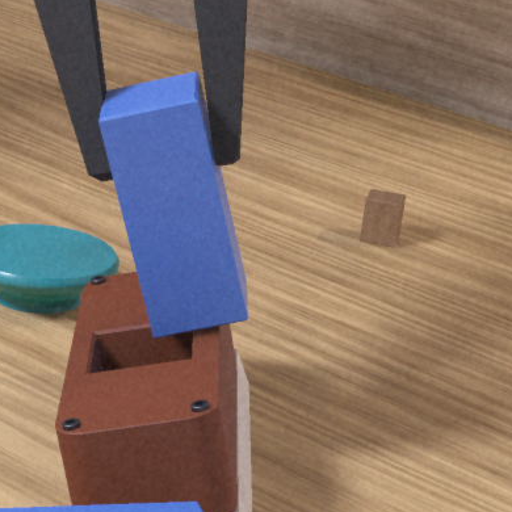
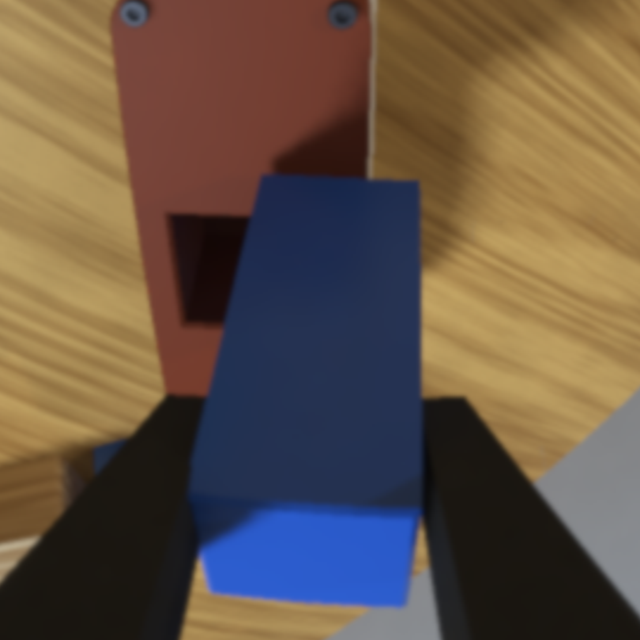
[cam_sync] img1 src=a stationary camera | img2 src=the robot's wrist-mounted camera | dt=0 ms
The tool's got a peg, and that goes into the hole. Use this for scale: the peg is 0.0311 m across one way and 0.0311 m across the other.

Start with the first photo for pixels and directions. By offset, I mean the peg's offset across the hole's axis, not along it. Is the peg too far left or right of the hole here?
right
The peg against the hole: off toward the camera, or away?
away
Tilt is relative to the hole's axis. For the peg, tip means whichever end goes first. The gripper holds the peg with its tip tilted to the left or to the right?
The tip is tilted to the right.
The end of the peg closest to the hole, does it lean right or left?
It leans right.
